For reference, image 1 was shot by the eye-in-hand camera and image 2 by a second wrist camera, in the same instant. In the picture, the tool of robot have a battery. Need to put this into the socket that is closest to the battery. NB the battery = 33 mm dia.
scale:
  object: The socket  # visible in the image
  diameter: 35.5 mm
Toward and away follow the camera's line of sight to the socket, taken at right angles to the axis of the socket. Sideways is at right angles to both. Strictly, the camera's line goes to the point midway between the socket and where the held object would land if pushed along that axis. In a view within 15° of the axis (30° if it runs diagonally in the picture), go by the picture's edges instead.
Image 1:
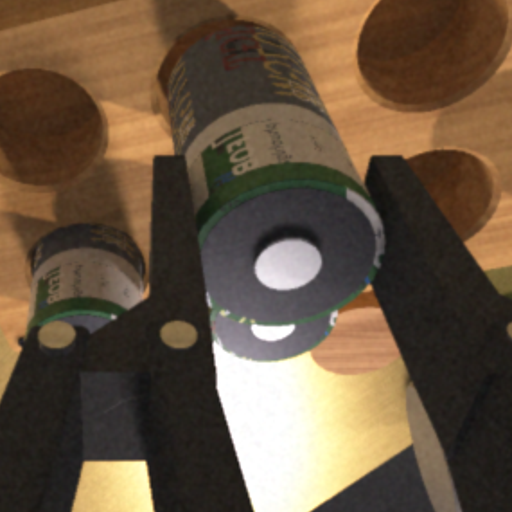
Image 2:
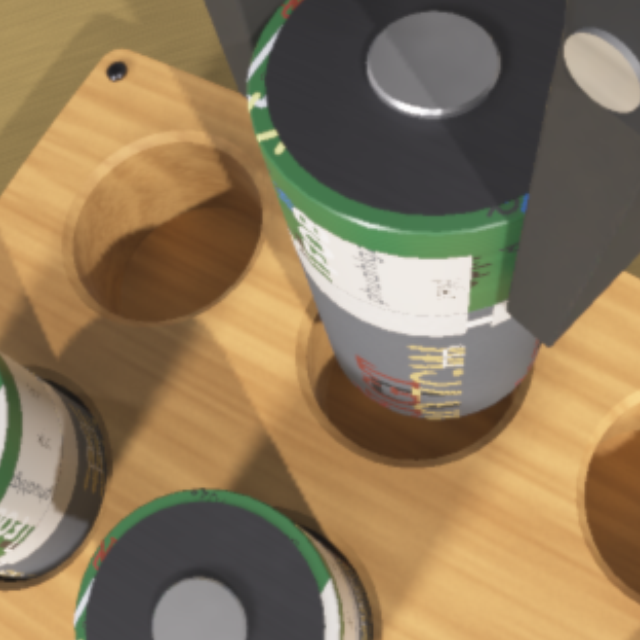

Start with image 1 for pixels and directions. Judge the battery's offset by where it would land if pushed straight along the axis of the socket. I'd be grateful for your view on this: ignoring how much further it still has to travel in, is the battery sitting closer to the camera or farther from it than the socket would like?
closer
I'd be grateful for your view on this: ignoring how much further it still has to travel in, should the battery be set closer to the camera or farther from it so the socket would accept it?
farther
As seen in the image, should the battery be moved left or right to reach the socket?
Left
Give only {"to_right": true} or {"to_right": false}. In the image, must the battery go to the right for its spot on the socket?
{"to_right": false}
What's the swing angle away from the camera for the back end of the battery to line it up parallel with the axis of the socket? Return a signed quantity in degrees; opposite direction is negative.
0
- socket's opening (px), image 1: [226, 89]
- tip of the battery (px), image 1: [236, 91]
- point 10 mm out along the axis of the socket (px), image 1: [231, 109]
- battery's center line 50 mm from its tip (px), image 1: [274, 220]
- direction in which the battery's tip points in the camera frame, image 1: [0.00, -0.61, 0.79]
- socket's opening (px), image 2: [414, 349]
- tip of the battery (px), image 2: [436, 313]
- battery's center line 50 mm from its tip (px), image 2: [434, 133]
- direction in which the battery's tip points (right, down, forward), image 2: [-0.02, 0.19, 0.98]
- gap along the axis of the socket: 9 mm
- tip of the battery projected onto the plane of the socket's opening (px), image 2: [436, 334]
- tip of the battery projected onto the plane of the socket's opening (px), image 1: [231, 74]
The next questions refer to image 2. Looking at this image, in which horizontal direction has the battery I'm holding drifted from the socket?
To the right.
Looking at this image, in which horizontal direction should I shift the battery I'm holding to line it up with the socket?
To the left.
